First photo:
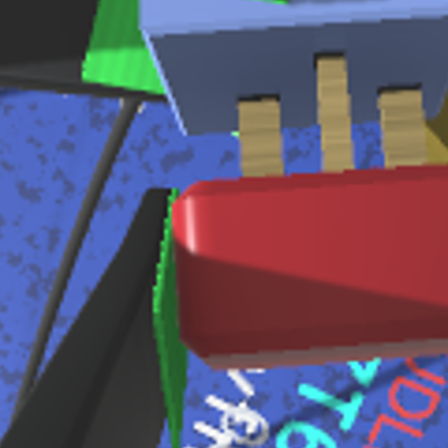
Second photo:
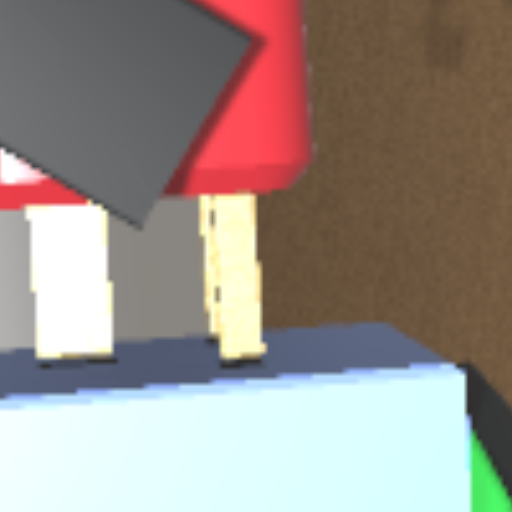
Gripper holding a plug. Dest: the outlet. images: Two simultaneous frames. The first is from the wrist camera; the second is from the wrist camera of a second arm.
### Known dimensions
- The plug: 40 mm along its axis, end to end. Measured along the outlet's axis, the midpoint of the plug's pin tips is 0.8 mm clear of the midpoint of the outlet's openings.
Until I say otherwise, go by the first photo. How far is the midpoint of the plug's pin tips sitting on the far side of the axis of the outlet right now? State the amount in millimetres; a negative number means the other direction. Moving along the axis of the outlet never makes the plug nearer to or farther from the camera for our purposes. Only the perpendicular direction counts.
0

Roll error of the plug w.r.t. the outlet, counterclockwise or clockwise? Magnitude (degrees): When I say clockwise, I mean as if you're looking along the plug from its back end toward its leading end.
0°
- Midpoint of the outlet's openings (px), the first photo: [329, 75]
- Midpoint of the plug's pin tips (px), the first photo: [329, 80]
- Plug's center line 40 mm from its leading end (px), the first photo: [351, 353]
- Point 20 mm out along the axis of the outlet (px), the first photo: [339, 209]
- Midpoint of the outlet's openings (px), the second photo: [146, 357]
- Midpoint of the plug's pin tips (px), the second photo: [146, 350]
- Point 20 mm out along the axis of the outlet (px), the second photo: [133, 173]
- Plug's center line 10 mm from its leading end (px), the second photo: [139, 258]
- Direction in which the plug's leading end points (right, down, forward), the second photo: [0.07, 0.99, 0.10]
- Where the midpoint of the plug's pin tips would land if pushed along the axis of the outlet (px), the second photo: [146, 357]
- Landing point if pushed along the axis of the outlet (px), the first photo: [329, 75]
